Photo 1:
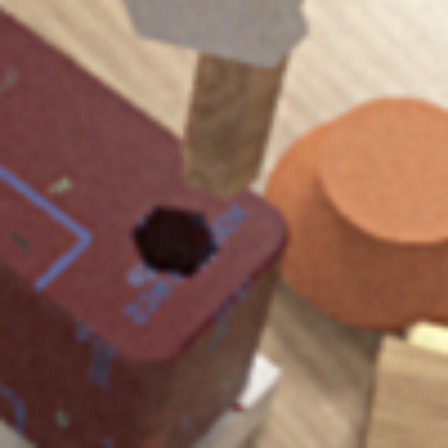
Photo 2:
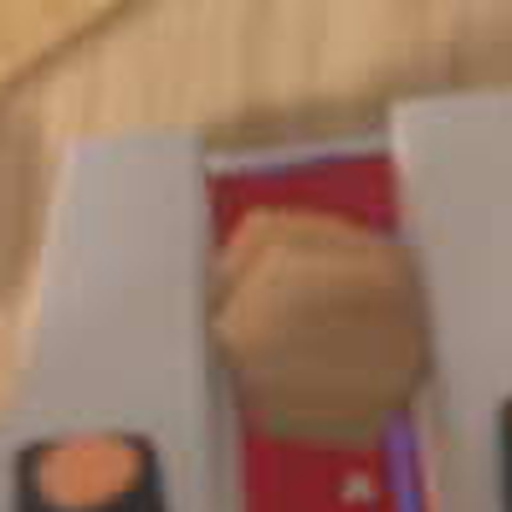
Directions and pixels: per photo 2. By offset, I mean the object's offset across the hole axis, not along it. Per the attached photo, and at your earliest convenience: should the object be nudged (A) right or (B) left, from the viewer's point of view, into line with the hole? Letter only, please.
A
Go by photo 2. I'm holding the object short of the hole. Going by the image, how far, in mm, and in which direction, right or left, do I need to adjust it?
1.7 mm, right
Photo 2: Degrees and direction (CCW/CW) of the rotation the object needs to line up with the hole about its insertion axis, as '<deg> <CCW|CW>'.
13 CCW
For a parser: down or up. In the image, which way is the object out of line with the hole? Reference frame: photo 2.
up
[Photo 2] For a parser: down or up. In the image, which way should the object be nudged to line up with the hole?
down
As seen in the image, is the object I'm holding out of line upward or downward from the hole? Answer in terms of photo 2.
upward
